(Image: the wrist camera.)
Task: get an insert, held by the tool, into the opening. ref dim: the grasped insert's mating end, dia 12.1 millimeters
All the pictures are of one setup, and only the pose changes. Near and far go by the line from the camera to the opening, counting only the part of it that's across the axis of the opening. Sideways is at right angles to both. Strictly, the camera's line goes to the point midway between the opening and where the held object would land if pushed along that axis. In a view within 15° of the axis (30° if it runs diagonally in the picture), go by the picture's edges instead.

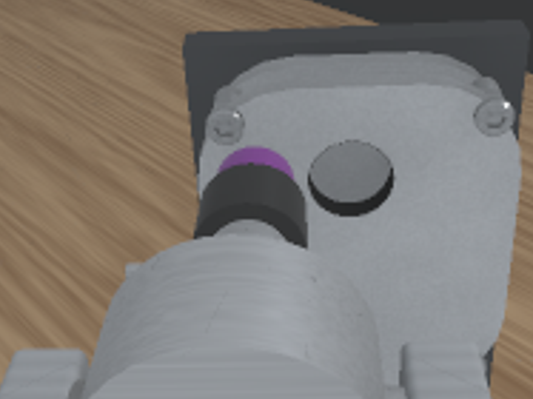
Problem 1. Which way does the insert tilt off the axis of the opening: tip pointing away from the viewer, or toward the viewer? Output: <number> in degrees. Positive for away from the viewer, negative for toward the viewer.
0
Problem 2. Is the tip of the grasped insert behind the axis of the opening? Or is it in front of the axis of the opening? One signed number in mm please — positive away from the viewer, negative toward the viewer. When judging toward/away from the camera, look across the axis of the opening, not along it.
-5
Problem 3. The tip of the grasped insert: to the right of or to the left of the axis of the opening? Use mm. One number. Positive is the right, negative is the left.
-15
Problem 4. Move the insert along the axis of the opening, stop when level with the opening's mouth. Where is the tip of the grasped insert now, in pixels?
[258, 153]
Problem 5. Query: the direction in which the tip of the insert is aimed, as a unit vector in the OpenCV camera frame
[0.03, -0.56, 0.83]

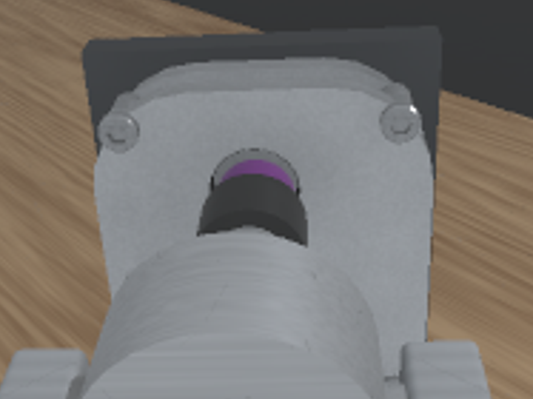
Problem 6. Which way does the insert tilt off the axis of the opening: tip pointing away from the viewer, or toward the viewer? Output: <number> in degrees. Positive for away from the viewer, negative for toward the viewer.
0
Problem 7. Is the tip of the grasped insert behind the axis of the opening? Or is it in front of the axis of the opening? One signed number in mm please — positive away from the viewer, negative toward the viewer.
0
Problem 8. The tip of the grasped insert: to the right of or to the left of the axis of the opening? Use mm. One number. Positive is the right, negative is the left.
0
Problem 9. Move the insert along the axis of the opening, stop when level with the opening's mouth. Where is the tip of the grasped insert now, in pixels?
[256, 190]
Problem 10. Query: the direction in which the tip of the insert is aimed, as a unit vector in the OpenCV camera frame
[0.03, -0.52, 0.85]

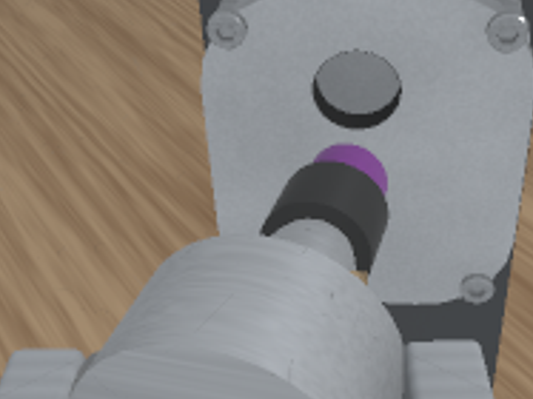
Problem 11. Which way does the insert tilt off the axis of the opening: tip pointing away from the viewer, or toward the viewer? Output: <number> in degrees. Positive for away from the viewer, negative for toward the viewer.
4
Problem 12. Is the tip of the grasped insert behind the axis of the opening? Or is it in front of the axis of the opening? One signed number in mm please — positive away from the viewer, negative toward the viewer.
6
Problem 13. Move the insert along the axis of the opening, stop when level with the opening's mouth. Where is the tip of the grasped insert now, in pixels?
[356, 124]
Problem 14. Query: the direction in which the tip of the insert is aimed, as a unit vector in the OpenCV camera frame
[0.29, -0.56, 0.77]

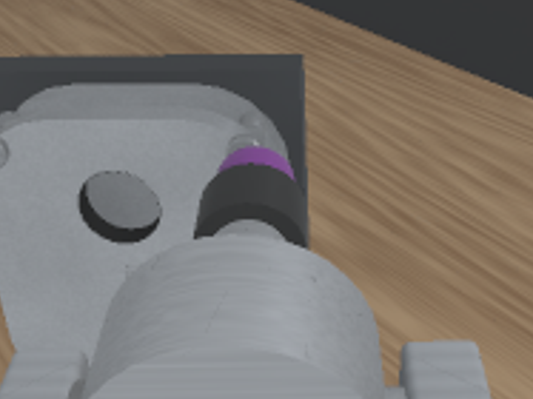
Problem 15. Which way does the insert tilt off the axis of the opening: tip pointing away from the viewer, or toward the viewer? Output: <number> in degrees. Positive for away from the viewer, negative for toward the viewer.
2
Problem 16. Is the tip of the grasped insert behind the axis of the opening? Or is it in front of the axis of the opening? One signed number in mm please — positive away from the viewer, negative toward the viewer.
-18
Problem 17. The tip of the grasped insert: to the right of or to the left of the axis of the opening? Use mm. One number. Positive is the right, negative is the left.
19
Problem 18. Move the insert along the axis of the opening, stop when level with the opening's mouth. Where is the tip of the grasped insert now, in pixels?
[260, 161]
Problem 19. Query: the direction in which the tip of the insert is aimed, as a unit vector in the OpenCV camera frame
[0.03, -0.56, 0.83]
